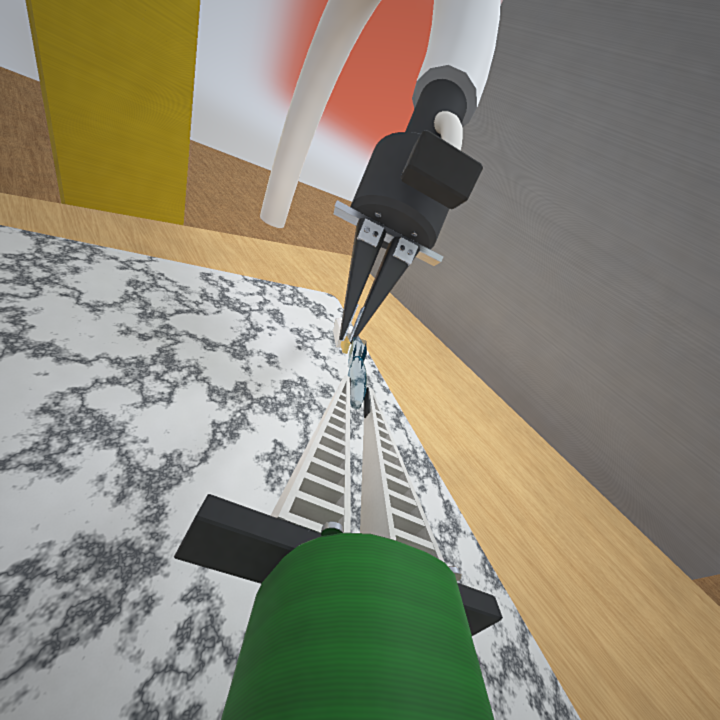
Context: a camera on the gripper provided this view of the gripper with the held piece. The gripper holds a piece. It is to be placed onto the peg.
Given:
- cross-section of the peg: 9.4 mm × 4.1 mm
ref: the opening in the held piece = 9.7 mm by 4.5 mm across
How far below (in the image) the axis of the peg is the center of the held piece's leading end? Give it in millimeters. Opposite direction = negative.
-3.0
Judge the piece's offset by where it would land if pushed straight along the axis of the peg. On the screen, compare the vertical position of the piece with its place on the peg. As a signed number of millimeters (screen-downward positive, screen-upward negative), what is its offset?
-3.0 mm
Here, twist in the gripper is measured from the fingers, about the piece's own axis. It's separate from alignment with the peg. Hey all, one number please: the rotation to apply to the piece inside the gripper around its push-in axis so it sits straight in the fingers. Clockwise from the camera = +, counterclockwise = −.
14.2°
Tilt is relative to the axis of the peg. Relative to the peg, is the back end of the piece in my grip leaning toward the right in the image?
No
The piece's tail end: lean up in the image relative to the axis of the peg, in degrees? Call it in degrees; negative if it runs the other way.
-10.7
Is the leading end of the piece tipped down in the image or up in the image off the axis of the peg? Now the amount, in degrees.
up, 10.7°
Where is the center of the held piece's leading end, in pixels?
[357, 347]
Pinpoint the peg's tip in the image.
[346, 348]
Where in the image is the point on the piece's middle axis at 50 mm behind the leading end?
[356, 379]
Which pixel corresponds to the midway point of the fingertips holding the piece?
[357, 385]
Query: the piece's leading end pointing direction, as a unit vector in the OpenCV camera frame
[0.00, -0.44, 0.90]
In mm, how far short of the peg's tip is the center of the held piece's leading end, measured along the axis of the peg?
Hard to tell from nearly end-on: probably 0 to 17 mm. A look from the side would help.
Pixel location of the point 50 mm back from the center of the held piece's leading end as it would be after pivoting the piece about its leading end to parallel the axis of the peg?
[367, 365]
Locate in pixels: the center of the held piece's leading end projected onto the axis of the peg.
[347, 351]
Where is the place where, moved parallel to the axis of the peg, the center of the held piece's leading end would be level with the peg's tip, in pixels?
[356, 344]
